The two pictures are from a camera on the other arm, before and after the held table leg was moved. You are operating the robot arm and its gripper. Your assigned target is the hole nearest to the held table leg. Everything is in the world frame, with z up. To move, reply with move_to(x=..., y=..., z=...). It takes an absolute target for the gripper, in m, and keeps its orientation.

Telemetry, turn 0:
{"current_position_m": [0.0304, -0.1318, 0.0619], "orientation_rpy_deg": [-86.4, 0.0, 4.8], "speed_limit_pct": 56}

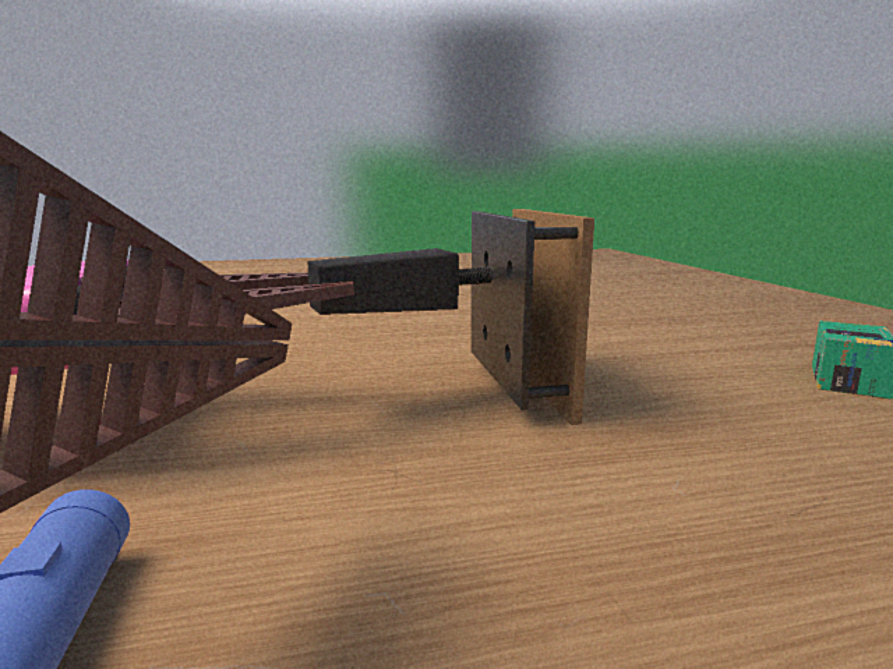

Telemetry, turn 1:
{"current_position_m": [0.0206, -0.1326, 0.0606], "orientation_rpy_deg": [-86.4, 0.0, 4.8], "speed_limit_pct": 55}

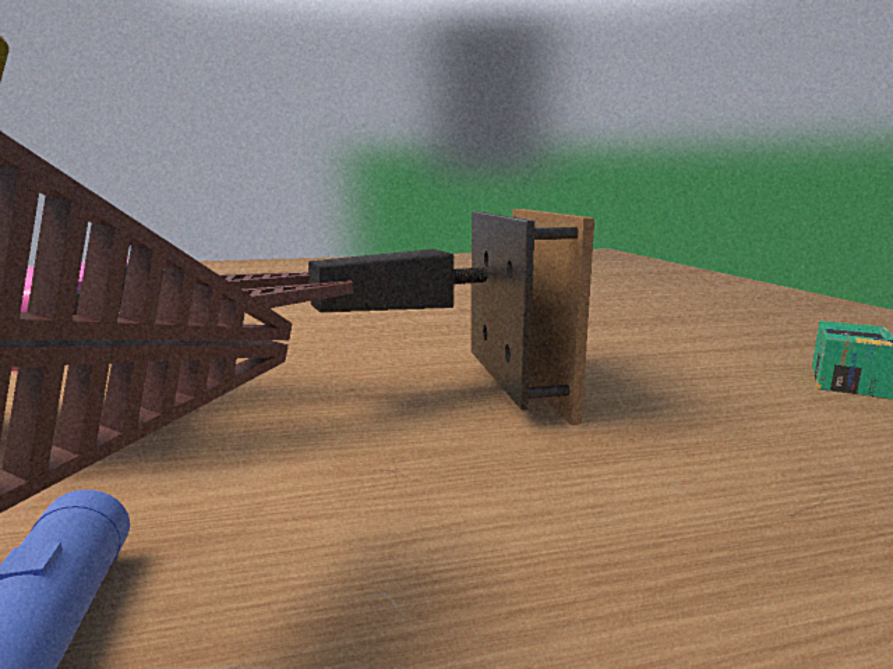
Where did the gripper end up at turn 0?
[0.0304, -0.1318, 0.0619]

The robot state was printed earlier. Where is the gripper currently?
[0.0206, -0.1326, 0.0606]
